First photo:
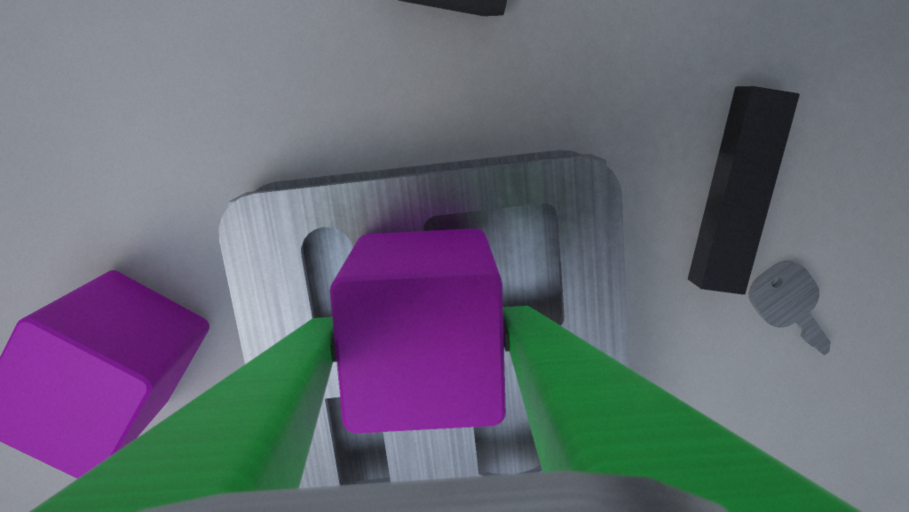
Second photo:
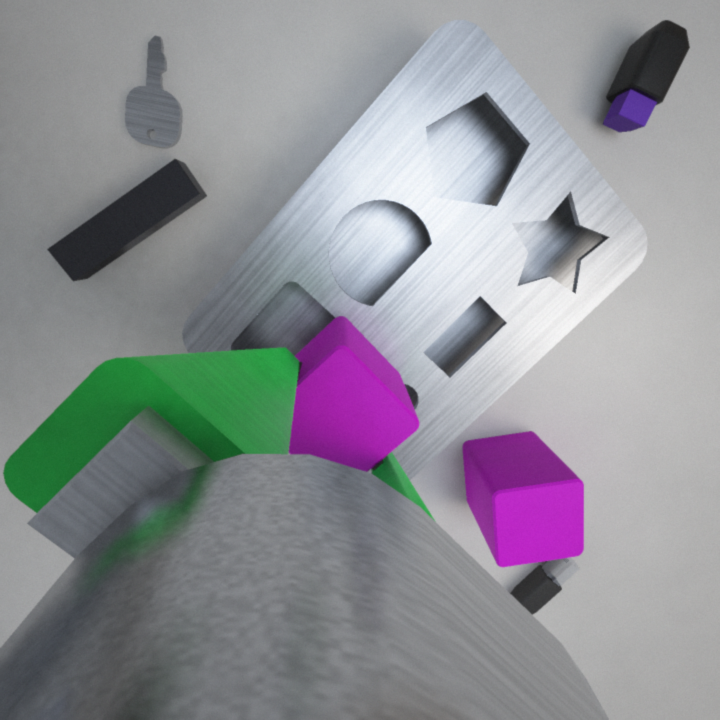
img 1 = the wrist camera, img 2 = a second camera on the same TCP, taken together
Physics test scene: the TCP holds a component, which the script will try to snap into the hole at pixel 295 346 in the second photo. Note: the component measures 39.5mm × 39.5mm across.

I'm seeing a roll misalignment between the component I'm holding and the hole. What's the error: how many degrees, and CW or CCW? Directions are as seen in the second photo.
4° CW
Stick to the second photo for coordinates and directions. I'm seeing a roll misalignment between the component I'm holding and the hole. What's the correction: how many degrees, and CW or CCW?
4° CCW
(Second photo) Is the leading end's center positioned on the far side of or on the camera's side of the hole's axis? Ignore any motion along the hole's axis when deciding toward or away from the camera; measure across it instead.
far side
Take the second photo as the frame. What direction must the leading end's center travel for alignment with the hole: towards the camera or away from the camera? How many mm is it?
towards, 9.5 mm
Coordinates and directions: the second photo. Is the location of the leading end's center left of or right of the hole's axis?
right
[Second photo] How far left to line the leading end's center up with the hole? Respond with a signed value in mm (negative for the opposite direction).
20.6
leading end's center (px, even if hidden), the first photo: (424, 293)
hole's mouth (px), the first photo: (495, 274)
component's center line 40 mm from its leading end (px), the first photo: (421, 340)
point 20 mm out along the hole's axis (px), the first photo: (502, 294)
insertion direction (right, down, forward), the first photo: [-0.04, -0.25, 0.97]
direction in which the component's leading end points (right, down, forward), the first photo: [-0.02, -0.24, 0.97]
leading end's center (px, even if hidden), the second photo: (339, 375)
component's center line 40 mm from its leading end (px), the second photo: (339, 412)
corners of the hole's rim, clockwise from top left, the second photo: (291, 276), (364, 343), (299, 410), (226, 348)
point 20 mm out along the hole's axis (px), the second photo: (290, 359)
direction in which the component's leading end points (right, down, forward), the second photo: [-0.04, -0.29, 0.96]
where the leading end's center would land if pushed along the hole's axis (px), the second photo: (339, 375)
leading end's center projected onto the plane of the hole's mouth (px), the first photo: (424, 292)
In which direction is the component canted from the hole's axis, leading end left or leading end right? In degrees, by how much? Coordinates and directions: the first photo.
right, 1°
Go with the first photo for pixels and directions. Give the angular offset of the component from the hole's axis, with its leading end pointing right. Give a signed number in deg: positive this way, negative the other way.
1
